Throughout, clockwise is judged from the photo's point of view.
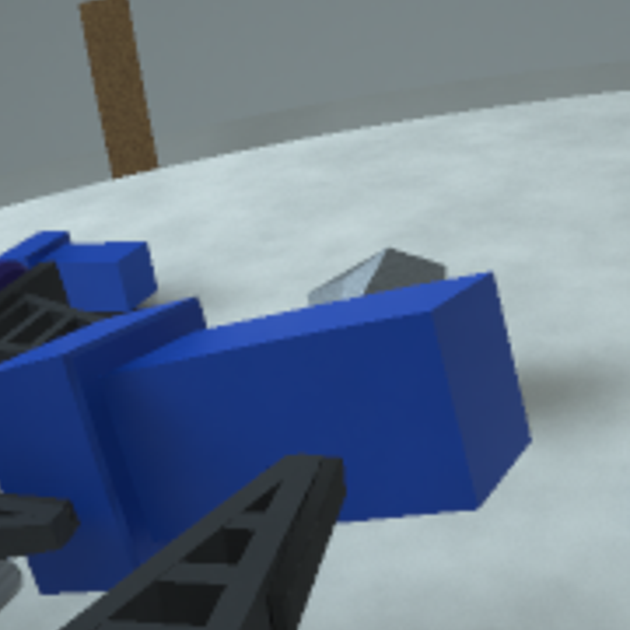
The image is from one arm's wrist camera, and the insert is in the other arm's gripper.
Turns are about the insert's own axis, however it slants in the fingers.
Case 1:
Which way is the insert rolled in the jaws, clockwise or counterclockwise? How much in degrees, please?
13° clockwise
